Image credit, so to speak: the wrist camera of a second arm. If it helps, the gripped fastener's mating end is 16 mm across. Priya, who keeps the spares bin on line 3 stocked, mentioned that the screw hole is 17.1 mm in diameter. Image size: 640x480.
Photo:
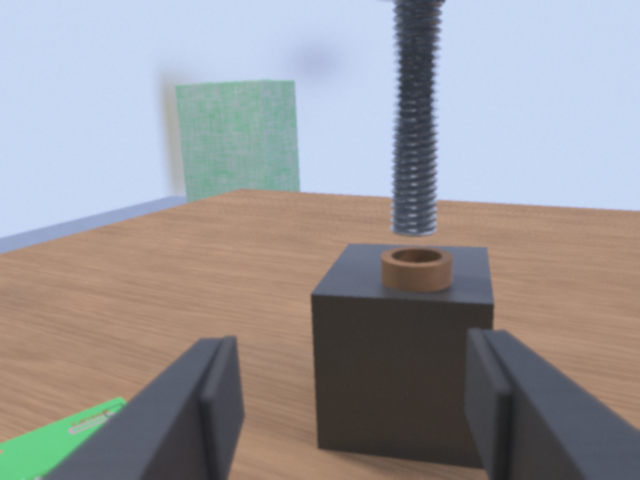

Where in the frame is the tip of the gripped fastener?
(413, 231)

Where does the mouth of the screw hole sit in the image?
(416, 255)

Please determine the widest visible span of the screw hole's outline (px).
51

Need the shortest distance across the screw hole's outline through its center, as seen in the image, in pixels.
14

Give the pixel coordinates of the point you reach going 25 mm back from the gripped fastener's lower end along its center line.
(414, 157)

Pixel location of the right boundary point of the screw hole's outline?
(442, 256)

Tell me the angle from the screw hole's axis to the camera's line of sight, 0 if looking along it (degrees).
73

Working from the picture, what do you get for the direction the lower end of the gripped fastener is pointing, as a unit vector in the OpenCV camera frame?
[0.03, 0.96, 0.27]

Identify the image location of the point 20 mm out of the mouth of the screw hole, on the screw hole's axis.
(416, 197)

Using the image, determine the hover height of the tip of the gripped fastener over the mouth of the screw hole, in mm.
8

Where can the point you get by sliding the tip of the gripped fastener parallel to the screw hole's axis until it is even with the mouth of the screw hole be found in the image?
(413, 252)

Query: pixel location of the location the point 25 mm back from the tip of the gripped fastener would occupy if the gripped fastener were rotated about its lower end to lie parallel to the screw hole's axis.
(413, 157)

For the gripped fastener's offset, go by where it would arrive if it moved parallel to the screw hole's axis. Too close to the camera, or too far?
Too far.

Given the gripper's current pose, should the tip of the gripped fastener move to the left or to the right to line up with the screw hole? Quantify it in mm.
1 mm right

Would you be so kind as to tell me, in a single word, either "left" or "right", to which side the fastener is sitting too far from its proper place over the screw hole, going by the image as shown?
left

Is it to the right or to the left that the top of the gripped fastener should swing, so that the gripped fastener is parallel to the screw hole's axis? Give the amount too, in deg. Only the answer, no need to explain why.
1 degree left
